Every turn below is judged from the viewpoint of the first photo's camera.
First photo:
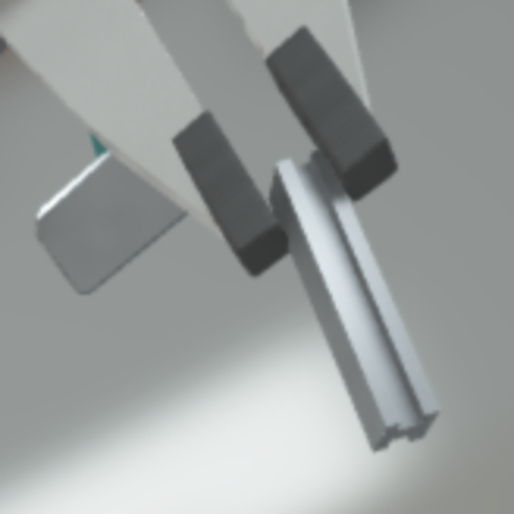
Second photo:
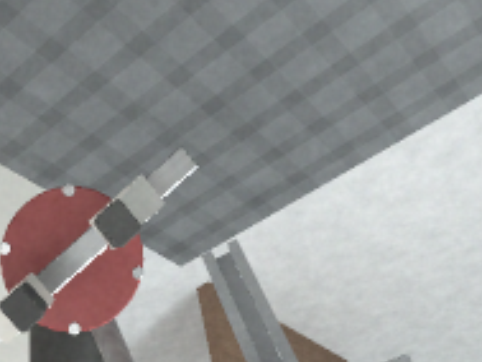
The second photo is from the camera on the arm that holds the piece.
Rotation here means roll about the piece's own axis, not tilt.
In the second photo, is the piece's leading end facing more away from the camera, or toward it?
away
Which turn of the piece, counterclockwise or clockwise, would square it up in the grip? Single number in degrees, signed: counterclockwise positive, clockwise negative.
+27
